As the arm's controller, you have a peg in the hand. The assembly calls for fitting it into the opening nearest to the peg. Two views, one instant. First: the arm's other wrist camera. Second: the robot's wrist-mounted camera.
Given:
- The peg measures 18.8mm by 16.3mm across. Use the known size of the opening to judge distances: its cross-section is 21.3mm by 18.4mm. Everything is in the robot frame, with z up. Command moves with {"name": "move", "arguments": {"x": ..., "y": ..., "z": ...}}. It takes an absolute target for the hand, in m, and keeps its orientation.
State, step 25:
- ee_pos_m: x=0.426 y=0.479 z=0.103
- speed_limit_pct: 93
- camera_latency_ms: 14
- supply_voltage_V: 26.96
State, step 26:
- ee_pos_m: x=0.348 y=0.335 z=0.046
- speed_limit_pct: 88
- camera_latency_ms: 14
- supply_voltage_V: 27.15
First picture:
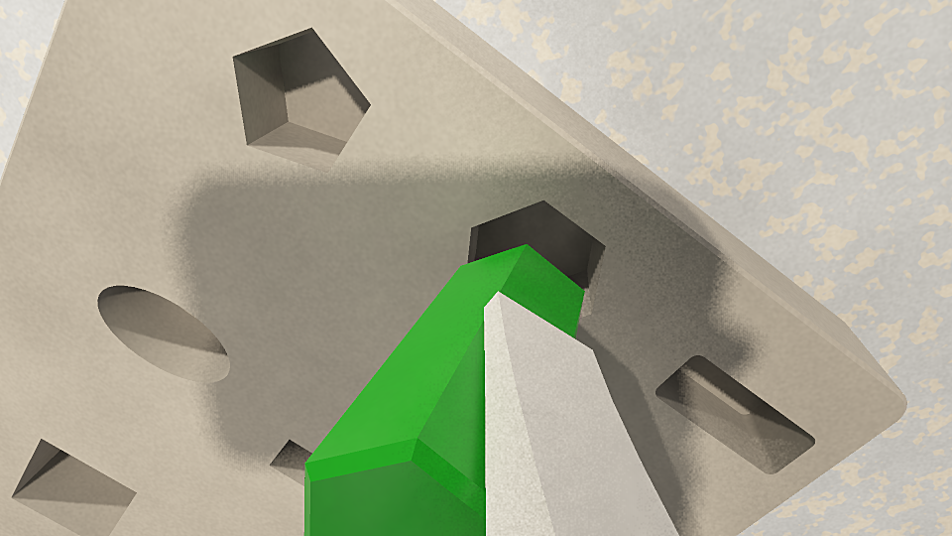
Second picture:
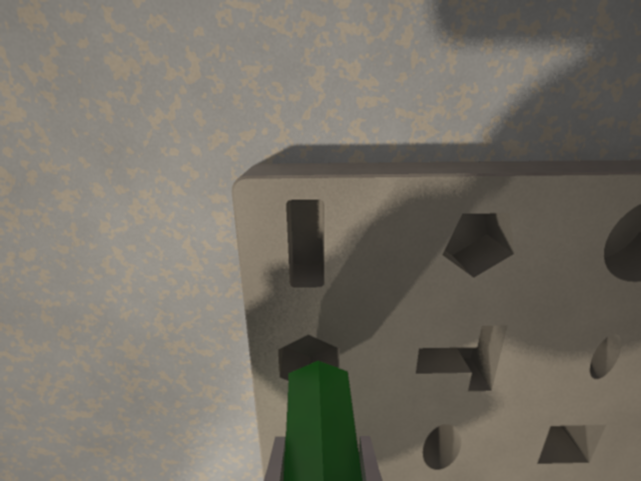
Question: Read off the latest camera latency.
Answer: 14 ms
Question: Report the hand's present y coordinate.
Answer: 0.335
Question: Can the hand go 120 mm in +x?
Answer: {"name": "move", "arguments": {"x": 0.468, "y": 0.335, "z": 0.046}}
